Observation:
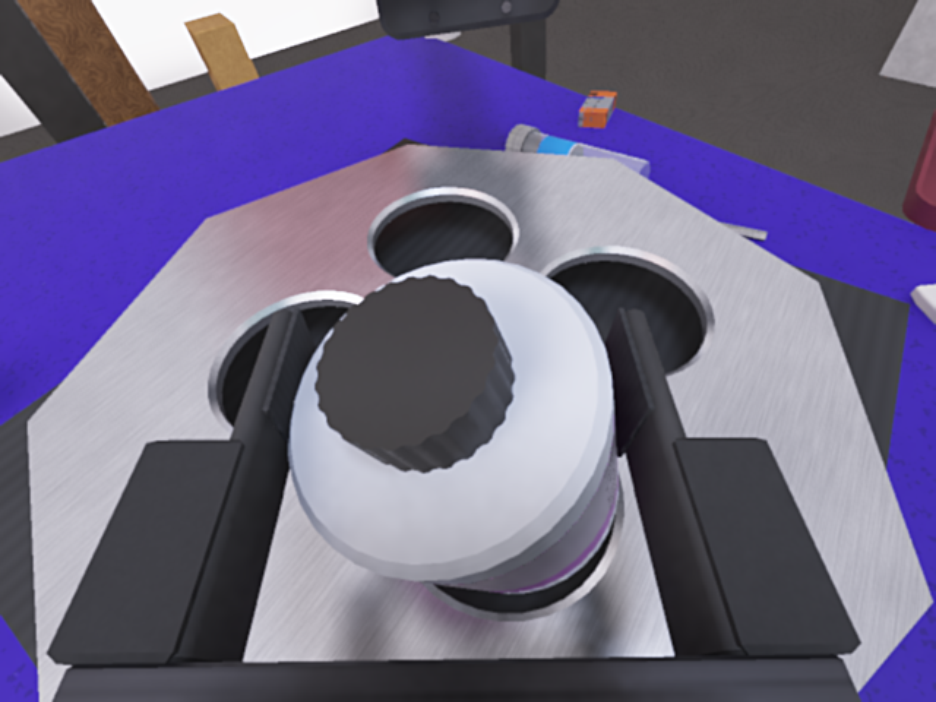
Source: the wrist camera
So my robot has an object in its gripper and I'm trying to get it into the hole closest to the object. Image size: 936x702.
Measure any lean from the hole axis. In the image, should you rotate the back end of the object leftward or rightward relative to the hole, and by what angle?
Rightward, 14°

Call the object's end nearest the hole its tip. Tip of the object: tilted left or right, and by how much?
Right by 14°

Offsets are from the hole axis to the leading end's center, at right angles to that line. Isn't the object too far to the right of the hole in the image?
Yes

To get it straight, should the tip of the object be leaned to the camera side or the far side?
Lean it 8° to the camera side.

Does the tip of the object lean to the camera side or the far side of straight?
It leans to the far side, by 8°.

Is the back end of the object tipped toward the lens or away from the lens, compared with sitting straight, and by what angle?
Toward the lens, 8°
